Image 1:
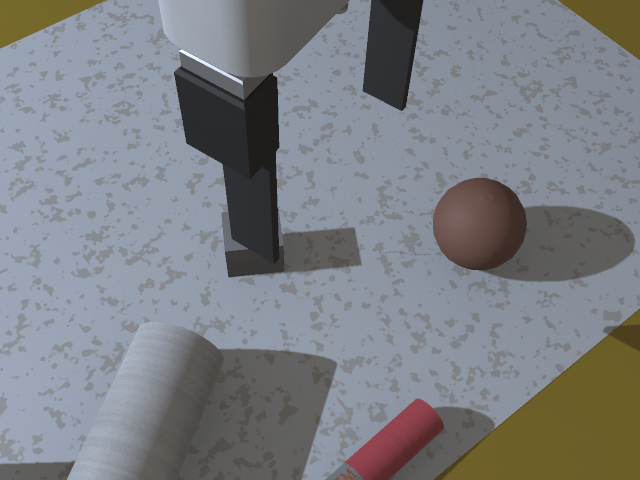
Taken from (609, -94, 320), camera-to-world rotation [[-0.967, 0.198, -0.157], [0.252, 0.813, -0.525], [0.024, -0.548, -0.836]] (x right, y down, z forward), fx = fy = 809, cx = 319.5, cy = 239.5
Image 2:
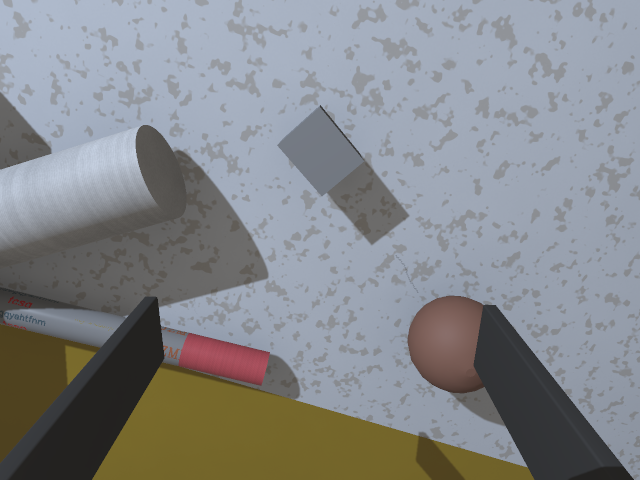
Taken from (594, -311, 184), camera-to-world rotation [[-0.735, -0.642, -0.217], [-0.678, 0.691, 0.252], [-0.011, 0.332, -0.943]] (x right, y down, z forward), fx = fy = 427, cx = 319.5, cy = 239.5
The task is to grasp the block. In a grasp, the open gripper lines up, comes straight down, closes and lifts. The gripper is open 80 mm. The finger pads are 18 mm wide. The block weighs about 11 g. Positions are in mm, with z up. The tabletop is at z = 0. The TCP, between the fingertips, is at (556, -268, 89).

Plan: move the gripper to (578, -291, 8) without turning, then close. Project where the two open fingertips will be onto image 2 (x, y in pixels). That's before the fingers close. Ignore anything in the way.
(223, 156) and (419, 160)

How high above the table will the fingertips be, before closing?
8 mm

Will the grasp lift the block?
Yes.
